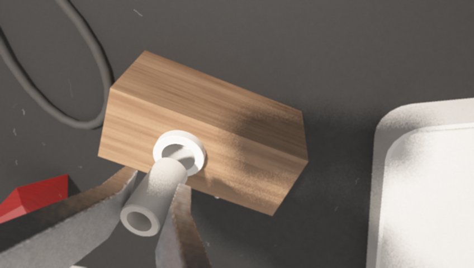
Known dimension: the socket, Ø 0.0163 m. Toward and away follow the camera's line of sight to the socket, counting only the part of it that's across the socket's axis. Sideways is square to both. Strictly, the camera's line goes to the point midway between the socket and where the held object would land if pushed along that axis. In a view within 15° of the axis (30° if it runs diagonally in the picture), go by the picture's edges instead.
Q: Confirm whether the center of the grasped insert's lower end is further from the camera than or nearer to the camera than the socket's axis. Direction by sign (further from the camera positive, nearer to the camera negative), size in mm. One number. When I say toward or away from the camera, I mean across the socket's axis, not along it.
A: 1

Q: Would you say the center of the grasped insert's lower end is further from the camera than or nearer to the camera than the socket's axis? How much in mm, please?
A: 1 mm further

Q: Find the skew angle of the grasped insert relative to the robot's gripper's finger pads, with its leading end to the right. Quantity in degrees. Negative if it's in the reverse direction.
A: 7.6

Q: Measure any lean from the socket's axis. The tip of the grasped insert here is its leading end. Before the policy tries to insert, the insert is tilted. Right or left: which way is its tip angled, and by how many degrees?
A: Right, 7.7 degrees

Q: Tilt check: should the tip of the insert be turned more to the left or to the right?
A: left

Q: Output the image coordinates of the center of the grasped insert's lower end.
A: [170, 172]

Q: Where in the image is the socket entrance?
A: [178, 157]

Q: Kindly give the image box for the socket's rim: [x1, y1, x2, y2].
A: [161, 143, 195, 171]

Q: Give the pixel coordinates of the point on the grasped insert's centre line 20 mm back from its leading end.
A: [151, 203]

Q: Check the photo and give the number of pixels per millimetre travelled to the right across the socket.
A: 2.2

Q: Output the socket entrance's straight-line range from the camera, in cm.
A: 16.1 cm

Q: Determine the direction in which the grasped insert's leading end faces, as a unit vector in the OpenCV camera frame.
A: [0.22, -0.51, 0.83]

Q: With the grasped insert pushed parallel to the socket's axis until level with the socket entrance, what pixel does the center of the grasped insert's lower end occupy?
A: [176, 157]
